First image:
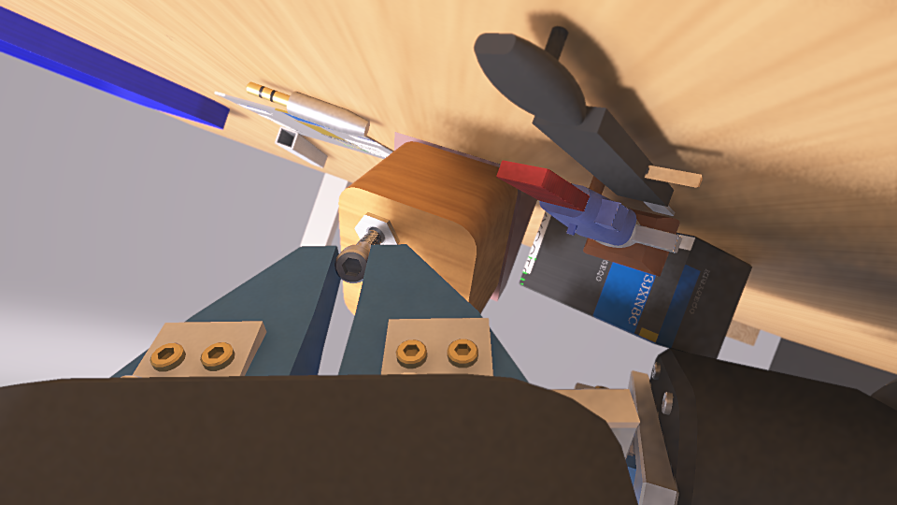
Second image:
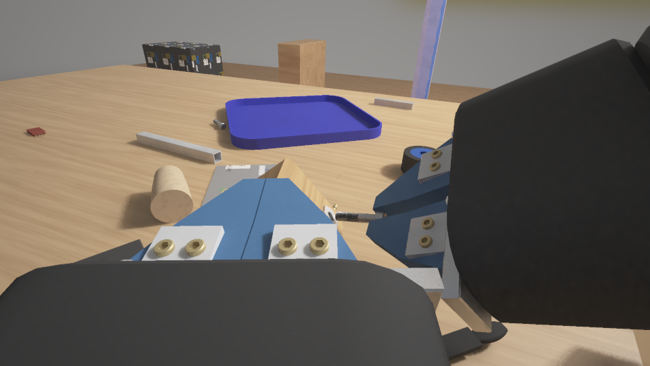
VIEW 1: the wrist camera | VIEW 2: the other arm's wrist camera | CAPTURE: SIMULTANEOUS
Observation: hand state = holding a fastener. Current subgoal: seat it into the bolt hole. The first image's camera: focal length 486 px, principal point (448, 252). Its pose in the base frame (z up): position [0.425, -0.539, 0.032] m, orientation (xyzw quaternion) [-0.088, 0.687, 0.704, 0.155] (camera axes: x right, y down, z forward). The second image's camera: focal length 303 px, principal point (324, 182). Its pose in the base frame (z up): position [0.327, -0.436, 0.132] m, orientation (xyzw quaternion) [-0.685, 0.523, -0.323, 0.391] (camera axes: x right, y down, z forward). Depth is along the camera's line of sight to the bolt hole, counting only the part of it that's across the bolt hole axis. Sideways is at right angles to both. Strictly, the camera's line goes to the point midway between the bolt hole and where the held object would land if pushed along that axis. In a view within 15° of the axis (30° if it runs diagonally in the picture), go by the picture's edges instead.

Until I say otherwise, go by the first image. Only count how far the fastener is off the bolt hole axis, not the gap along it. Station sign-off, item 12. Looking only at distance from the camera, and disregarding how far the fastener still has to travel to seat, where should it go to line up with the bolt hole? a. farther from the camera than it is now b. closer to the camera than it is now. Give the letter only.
a
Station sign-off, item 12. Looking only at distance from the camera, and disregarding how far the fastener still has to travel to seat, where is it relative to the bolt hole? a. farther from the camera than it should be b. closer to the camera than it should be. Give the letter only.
b
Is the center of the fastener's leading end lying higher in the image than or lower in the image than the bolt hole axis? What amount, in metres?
0.0000 m
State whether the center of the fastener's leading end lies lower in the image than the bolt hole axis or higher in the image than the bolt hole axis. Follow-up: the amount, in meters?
0.0000 m
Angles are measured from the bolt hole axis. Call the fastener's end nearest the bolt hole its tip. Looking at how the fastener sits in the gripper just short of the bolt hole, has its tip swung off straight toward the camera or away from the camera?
Its tip has swung 32° away from the camera.
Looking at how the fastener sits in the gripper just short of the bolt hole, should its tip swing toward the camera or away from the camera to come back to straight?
Its tip should swing 32° toward the camera.
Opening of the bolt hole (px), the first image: (375, 236)
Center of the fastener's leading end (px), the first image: (372, 239)
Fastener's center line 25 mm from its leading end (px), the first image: (352, 266)
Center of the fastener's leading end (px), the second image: (336, 216)
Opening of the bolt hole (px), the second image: (331, 216)
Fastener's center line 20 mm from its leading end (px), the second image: (373, 219)
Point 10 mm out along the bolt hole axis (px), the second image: (347, 207)
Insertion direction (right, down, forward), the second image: [-0.80, 0.50, 0.33]
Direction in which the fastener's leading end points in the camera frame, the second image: [-0.90, -0.03, 0.43]
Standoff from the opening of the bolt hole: 0.0027 m
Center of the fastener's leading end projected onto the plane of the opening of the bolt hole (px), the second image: (332, 218)
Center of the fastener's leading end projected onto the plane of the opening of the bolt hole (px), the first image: (377, 233)
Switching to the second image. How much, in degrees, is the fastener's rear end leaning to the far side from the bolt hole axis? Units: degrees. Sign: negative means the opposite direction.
-6
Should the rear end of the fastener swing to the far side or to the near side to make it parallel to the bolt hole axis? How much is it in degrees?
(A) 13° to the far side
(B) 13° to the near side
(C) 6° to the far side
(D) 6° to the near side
C
